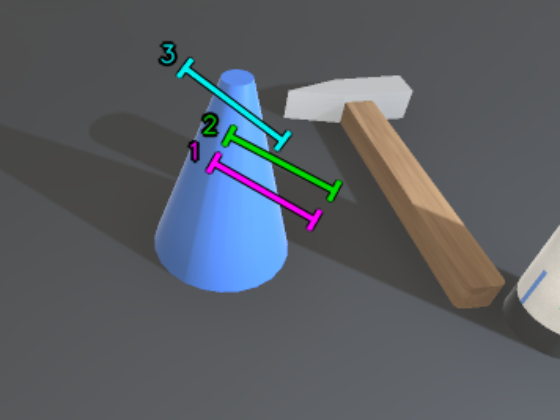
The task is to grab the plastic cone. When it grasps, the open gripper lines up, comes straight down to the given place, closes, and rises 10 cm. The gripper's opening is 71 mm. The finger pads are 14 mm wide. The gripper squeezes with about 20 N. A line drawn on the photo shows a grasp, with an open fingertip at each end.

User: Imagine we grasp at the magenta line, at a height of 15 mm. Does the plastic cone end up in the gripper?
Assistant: No
